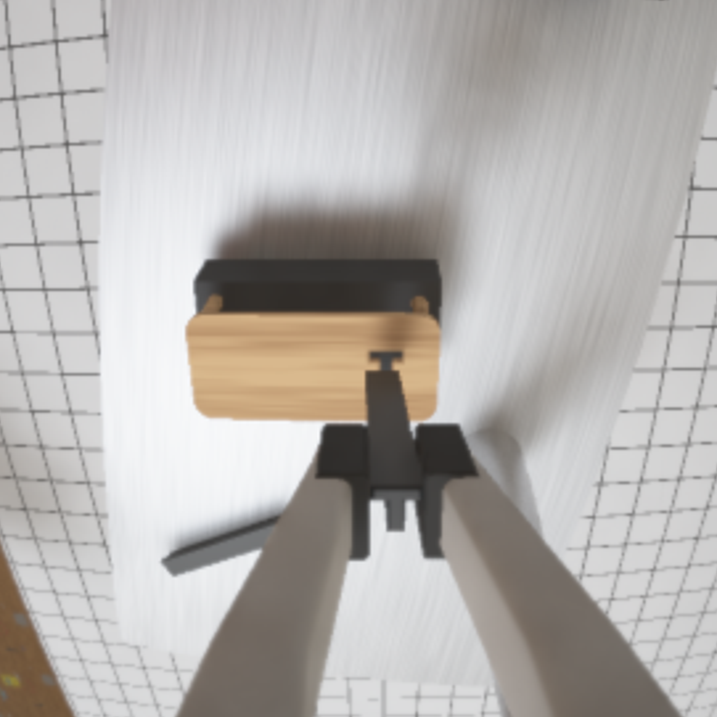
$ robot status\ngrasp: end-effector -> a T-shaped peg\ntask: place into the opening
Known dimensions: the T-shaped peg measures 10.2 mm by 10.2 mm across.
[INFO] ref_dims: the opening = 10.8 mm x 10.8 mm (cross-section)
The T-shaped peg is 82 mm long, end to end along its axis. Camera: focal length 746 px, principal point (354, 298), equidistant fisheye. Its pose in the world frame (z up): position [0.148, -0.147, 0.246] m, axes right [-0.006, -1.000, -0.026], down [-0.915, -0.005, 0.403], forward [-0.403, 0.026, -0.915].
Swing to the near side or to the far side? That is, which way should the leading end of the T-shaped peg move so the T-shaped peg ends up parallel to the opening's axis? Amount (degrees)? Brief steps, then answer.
If it were straight, the T-shaped peg would be seen about 30° from end-on
It's seen about 17° from end-on
Its back end leans 30 - 17 = 13° to the near side, so its leading end points to the far side
=> near side, 13°
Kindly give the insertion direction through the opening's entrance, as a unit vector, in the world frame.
[0.00, 0.00, -1.00]
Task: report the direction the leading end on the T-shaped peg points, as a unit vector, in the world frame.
[-0.23, 0.03, -0.97]
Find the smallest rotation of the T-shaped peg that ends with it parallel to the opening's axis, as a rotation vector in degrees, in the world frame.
[-2, -13, 0]
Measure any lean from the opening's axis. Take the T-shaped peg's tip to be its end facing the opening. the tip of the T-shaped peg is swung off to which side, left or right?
left
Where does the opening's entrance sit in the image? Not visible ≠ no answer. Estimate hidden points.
(386, 366)
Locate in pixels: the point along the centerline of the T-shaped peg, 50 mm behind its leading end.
(389, 448)
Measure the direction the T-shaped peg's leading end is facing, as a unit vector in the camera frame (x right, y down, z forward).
[0.00, -0.18, 0.98]
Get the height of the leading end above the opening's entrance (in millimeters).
11.2 mm
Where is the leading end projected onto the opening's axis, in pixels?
(386, 385)
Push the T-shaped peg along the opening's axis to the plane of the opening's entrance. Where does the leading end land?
(381, 368)
